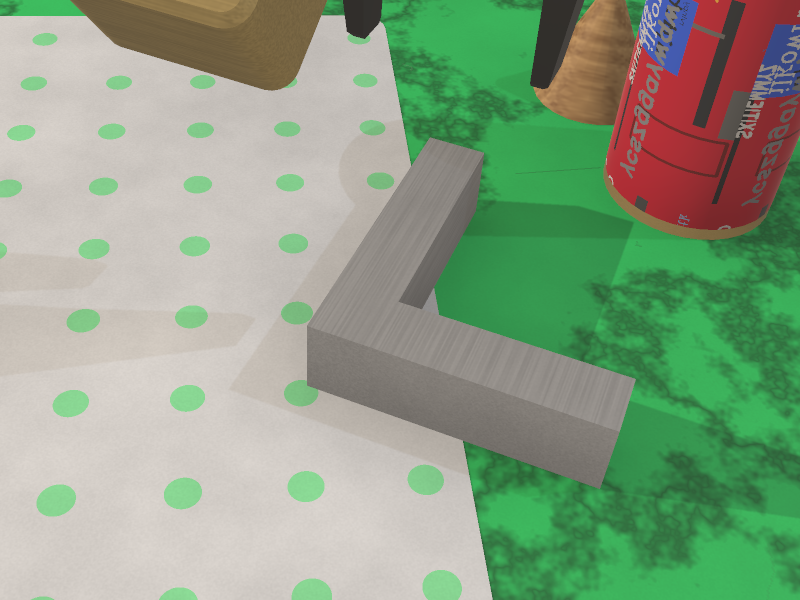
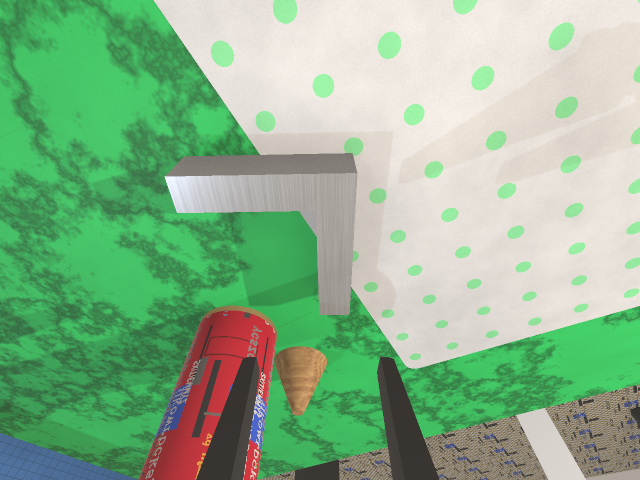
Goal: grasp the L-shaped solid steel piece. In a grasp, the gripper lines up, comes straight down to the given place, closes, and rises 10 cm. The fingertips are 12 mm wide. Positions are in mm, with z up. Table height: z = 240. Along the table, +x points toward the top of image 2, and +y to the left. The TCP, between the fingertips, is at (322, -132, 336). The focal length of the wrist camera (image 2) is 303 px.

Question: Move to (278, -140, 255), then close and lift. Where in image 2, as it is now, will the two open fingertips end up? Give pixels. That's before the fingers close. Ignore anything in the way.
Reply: (296, 293) and (365, 293)

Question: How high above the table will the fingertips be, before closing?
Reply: 15 mm

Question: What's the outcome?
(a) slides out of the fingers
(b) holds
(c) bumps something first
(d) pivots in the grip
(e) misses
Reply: d
